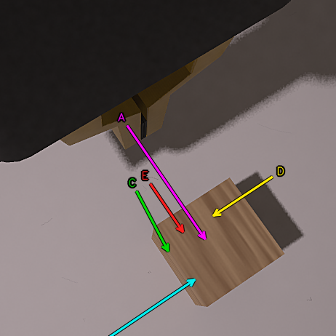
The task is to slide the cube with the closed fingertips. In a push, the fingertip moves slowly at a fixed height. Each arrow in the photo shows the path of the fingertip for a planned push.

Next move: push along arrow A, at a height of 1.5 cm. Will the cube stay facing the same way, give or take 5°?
Yes
